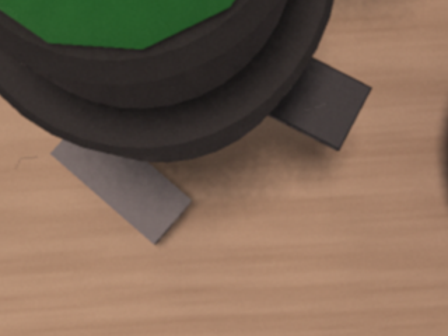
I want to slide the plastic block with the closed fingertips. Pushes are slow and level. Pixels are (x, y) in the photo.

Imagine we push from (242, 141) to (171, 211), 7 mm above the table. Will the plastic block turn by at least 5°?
Yes.
